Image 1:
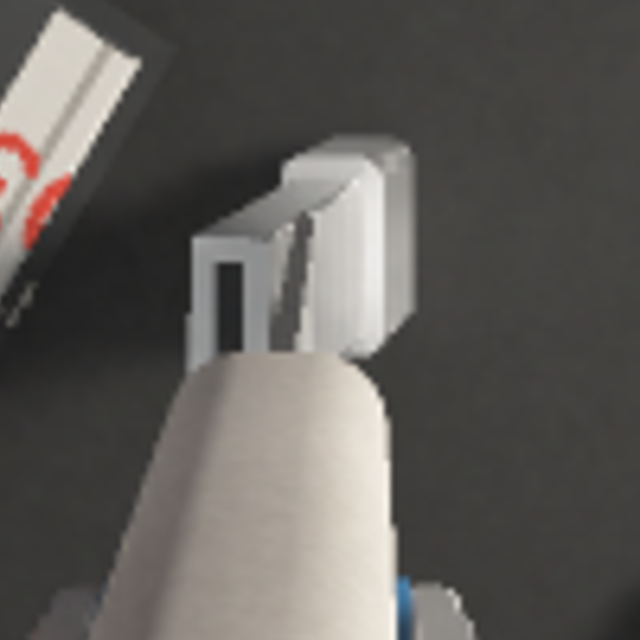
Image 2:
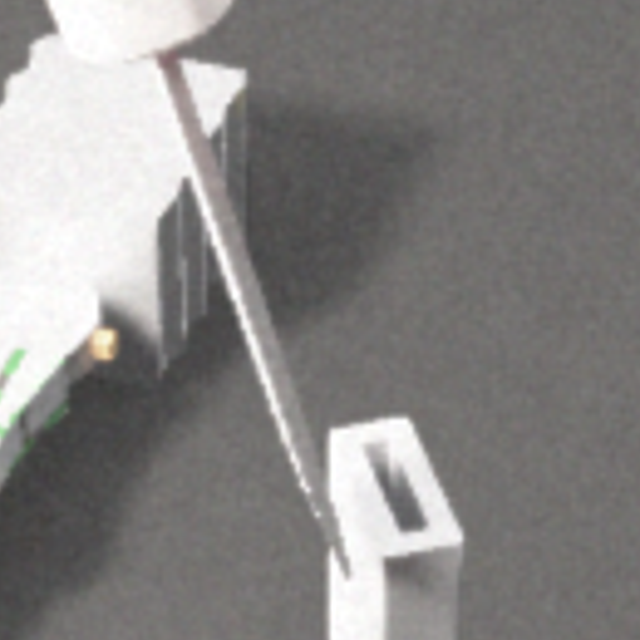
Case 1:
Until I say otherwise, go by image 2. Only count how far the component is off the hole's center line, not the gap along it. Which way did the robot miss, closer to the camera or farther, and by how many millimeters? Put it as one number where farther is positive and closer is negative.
-7 mm

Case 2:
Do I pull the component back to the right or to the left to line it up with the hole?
right

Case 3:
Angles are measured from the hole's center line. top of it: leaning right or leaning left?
left

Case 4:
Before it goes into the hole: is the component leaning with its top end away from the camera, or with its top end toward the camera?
toward
